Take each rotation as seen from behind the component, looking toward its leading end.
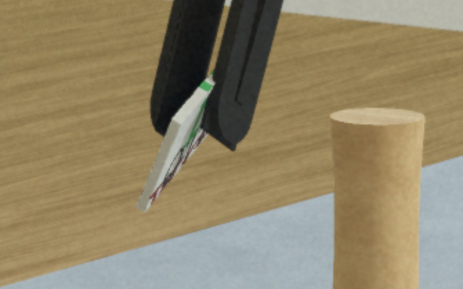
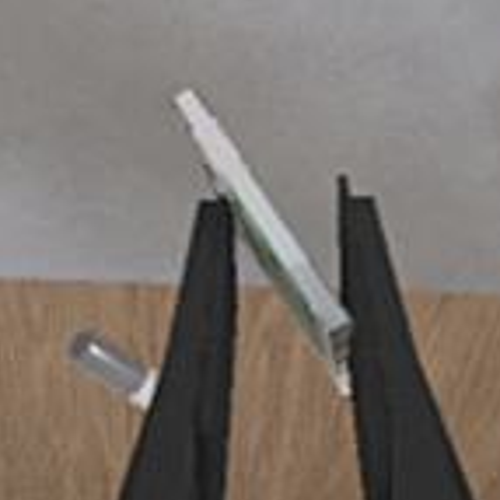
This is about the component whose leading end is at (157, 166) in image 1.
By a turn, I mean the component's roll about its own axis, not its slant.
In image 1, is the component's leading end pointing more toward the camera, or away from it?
toward

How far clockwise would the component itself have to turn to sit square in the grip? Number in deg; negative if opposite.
+32
